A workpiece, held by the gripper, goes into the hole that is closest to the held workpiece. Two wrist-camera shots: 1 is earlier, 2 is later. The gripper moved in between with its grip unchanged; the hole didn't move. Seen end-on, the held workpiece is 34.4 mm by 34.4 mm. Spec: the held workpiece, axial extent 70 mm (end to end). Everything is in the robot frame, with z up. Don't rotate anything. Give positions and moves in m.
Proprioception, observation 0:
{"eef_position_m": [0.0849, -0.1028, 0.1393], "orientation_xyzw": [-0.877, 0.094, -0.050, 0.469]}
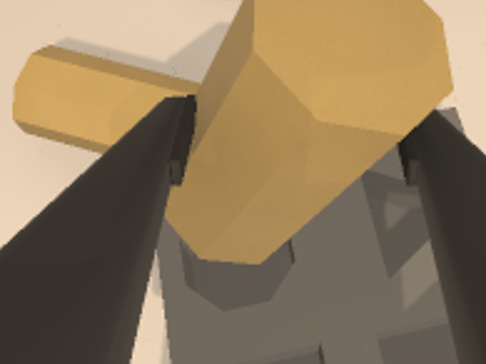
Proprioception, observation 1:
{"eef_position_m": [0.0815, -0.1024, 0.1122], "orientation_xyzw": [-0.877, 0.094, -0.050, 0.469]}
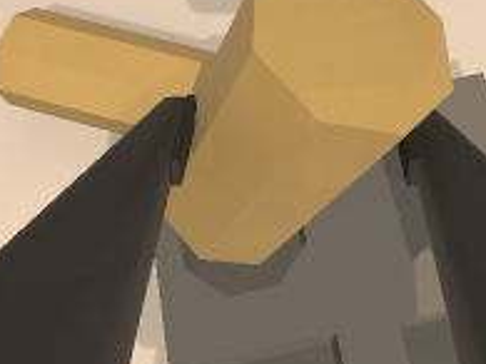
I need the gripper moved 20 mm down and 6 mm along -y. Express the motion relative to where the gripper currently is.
[0.0000, -0.0060, -0.0200]
